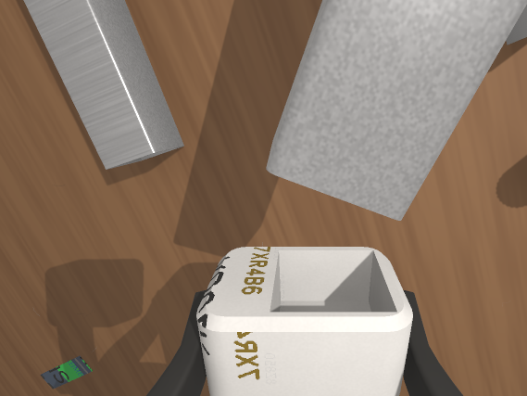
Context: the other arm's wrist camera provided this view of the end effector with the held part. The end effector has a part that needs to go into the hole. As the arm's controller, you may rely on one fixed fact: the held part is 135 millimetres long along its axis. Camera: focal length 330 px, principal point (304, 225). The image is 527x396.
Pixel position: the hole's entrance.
(329, 276)
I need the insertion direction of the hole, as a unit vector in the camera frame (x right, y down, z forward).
[0.00, 0.91, 0.41]
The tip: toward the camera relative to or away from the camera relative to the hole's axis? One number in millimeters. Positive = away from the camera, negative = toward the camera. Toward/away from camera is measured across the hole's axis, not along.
-2.3
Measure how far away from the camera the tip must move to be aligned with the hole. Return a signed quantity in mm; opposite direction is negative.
+2.3
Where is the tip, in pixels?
(330, 174)
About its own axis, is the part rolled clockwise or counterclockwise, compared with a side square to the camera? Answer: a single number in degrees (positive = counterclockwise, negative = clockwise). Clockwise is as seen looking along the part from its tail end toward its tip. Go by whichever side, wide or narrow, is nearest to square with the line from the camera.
+13
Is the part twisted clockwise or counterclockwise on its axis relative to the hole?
counterclockwise
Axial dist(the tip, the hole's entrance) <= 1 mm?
no
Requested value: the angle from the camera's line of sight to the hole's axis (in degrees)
57°
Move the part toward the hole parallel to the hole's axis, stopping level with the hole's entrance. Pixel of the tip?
(326, 281)
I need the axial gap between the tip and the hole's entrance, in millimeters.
29.9 mm
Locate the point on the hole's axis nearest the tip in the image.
(333, 172)
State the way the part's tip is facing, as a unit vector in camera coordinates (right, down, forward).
[-0.37, 0.84, 0.40]
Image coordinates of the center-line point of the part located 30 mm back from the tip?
(390, 40)
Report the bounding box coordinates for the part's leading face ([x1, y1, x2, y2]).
[265, 138, 404, 223]
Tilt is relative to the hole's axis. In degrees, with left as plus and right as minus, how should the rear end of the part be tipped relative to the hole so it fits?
+22°
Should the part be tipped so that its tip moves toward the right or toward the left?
Its tip should move toward the right.
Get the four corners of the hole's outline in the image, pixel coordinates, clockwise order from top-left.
(278, 250), (373, 250), (397, 311), (269, 311)
